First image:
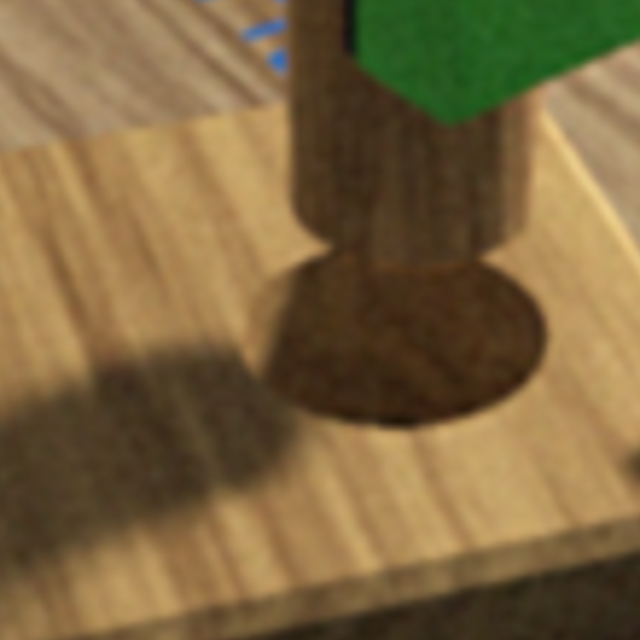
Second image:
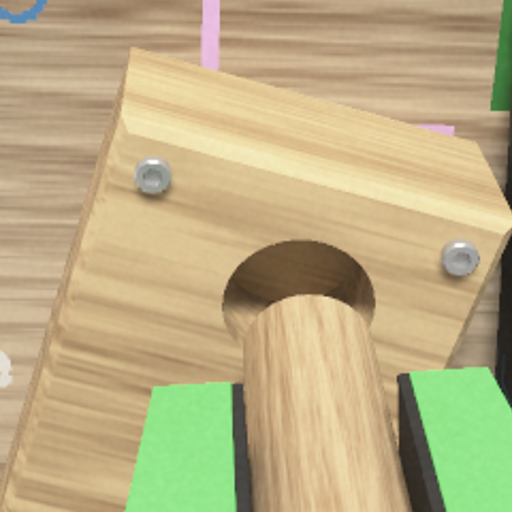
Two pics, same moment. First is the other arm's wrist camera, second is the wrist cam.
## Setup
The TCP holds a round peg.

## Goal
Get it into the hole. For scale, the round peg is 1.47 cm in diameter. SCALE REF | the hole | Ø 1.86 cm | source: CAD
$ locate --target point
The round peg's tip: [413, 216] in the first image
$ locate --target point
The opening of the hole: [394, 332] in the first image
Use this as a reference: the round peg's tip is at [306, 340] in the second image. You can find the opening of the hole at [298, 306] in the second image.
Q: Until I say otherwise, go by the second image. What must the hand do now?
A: It's lined up and straight, so guide it straight in.
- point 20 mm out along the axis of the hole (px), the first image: [397, 49]
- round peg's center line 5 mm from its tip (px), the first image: [414, 145]
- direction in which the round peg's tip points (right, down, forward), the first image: [-0.04, 0.82, 0.57]
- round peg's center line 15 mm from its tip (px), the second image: [319, 432]
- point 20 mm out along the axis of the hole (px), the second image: [314, 419]
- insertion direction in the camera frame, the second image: [0.02, -0.34, 0.94]
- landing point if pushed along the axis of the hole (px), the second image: [300, 298]
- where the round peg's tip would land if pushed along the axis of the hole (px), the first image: [411, 327]
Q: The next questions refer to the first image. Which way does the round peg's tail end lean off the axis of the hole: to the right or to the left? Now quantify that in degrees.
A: 0°
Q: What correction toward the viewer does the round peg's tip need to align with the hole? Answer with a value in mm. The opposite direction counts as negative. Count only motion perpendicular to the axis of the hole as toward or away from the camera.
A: 0.4
